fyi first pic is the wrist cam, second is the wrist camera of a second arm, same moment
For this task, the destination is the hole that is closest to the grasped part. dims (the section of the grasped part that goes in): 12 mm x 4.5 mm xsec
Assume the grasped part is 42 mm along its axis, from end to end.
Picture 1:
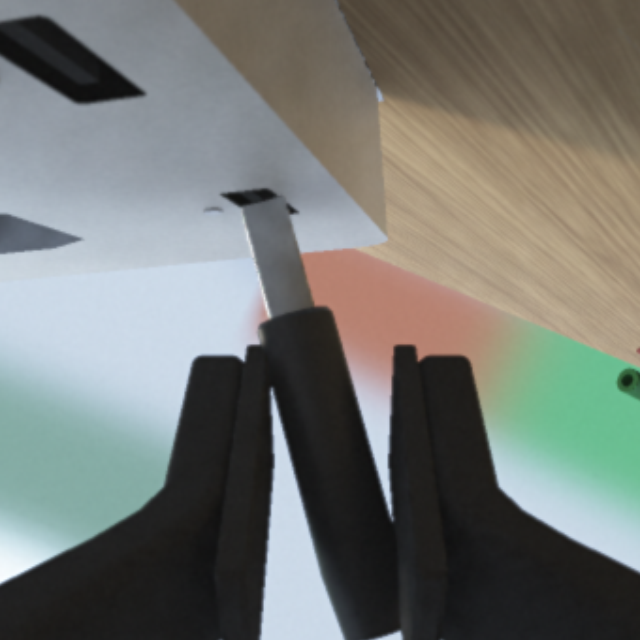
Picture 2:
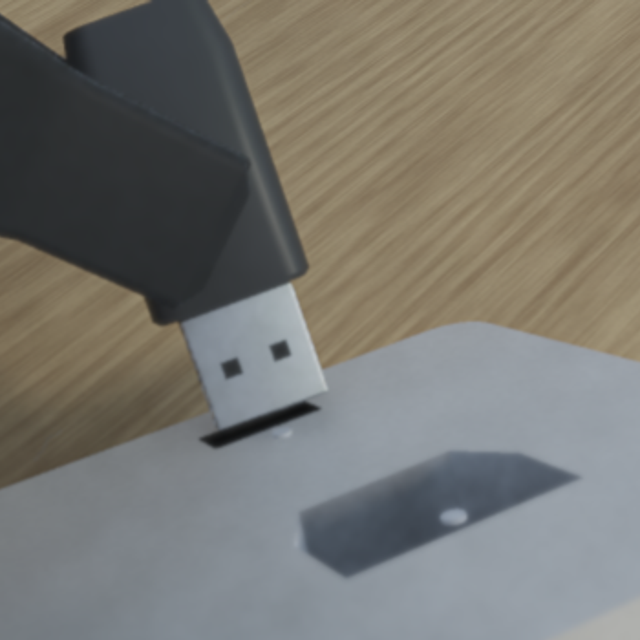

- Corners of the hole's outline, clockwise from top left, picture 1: x=217, y=193, x=268, y=187, x=300, y=213, x=256, y=218
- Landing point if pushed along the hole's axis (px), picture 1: x=263, y=207
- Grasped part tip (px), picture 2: x=271, y=410
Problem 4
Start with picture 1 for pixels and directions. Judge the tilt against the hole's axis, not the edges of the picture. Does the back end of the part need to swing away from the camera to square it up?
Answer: Yes
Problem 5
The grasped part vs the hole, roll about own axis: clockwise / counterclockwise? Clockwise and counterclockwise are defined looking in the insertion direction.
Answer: Clockwise
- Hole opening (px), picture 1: x=261, y=204
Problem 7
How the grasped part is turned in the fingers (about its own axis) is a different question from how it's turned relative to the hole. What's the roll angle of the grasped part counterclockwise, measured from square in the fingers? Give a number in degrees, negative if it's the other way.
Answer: -2.2
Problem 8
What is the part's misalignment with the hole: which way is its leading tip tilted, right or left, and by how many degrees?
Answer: Left, 11.8 degrees
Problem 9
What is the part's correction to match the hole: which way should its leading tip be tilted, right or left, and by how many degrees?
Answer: Right, 11.8 degrees
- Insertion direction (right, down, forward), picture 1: [-0.06, -0.99, 0.14]
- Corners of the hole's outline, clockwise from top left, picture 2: x=196, y=438, x=301, y=399, x=323, y=408, x=215, y=449
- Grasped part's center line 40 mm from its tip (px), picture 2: x=137, y=31
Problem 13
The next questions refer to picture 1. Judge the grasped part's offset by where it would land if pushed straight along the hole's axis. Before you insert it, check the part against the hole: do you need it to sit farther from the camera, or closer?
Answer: Closer
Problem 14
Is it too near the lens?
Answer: No
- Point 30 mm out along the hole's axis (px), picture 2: x=190, y=136
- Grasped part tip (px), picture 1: x=264, y=216
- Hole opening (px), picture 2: x=260, y=423
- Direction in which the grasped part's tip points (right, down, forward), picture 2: [0.33, 0.93, 0.18]
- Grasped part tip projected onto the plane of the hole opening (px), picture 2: x=274, y=419
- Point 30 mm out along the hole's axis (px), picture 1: x=276, y=500
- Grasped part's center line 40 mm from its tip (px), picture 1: x=369, y=604
